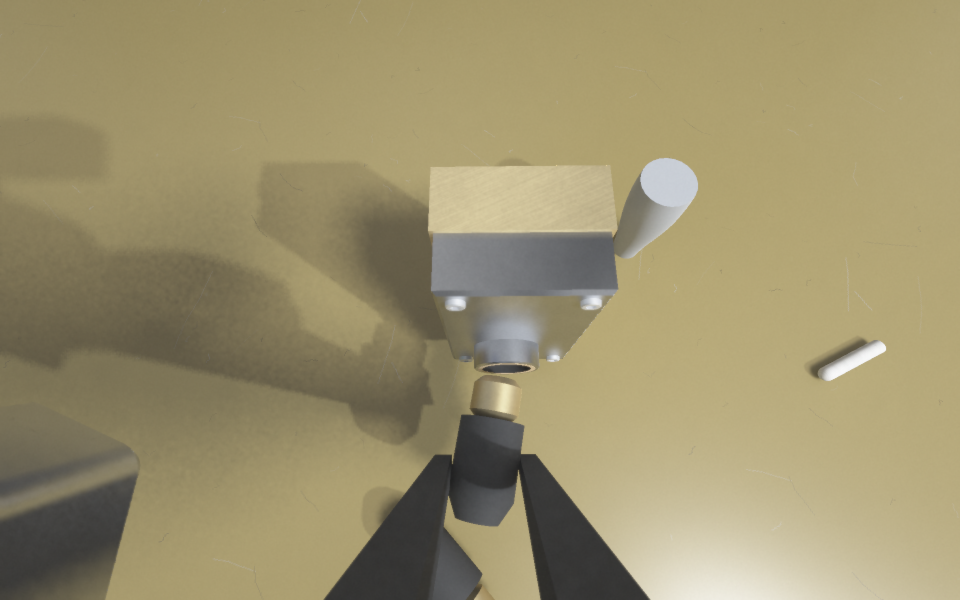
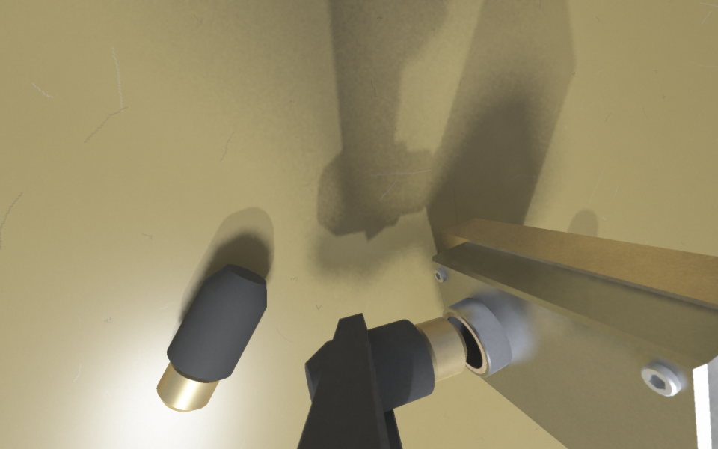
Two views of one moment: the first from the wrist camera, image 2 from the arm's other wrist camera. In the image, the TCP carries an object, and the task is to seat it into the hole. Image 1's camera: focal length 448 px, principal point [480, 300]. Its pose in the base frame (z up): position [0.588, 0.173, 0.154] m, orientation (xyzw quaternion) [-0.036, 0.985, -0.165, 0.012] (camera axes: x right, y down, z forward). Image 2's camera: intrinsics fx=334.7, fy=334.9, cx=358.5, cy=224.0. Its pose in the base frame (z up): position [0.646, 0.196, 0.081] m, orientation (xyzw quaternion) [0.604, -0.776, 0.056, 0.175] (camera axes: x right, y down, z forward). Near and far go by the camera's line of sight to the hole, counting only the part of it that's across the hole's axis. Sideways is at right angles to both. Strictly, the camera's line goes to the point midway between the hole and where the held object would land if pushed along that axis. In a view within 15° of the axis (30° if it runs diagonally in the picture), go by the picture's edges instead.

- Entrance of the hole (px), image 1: [506, 368]
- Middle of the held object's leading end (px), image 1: [499, 379]
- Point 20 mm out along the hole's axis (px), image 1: [507, 428]
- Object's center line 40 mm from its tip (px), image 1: [479, 504]
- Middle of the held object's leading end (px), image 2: [454, 342]
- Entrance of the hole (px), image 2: [463, 342]
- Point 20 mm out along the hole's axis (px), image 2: [408, 371]
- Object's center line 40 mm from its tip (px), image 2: [328, 384]
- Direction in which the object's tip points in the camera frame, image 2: [0.93, -0.17, 0.32]
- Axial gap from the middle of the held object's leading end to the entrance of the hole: 3.7 mm
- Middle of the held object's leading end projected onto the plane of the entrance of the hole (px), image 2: [464, 336]
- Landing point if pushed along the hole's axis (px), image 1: [499, 368]
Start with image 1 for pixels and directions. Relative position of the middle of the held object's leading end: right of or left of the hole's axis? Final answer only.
Left
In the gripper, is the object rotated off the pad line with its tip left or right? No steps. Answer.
Right
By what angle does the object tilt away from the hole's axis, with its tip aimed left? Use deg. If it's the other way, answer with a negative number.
-10
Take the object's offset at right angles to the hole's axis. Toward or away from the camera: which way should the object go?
Away from the camera
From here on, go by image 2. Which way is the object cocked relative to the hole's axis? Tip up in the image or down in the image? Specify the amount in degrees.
Down, 8°
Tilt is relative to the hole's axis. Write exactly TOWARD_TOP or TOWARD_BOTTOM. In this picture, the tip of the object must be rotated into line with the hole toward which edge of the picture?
TOWARD_TOP
